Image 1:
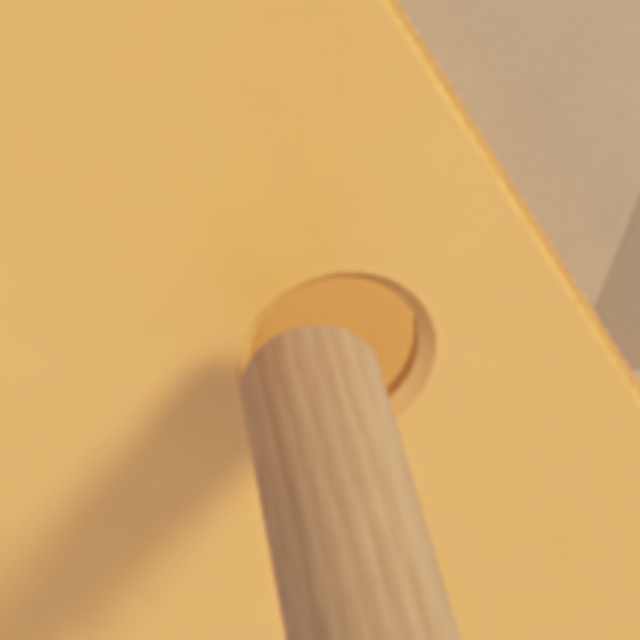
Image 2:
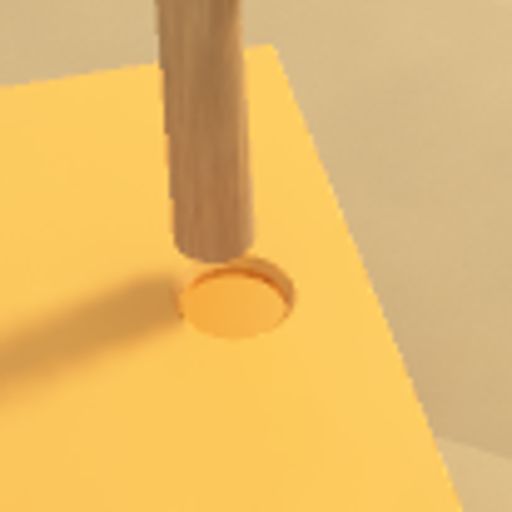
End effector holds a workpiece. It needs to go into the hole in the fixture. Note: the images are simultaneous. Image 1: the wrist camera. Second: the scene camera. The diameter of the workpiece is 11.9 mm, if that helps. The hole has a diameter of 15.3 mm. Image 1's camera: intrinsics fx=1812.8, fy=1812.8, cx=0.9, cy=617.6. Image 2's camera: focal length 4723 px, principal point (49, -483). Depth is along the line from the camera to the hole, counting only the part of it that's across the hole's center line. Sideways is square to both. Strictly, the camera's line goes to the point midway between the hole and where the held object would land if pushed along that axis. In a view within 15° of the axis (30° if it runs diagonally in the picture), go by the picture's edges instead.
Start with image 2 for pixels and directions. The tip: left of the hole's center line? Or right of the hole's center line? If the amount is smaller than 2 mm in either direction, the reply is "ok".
Left
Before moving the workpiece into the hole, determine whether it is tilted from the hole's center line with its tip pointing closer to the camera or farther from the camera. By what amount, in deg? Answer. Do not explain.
Closer, 1°
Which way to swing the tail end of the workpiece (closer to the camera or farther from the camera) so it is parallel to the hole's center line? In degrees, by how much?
Closer, 1°
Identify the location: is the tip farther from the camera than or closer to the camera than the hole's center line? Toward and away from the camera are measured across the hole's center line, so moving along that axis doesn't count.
Farther
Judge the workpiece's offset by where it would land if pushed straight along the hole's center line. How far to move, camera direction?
4.0 mm toward the camera.
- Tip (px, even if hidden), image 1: (307, 375)
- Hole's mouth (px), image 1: (336, 361)
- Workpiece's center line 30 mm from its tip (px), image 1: (361, 597)
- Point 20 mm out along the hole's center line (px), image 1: (384, 492)
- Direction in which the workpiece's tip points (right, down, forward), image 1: [0.00, -0.64, 0.77]
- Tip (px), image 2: (215, 244)
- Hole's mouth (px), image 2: (233, 296)
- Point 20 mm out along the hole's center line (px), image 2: (233, 190)
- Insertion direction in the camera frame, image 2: [0.02, 0.84, 0.55]
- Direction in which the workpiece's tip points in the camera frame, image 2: [0.07, 0.84, 0.53]
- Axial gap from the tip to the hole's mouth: 6.4 mm
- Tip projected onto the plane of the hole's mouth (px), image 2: (215, 277)
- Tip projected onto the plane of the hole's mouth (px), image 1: (294, 336)
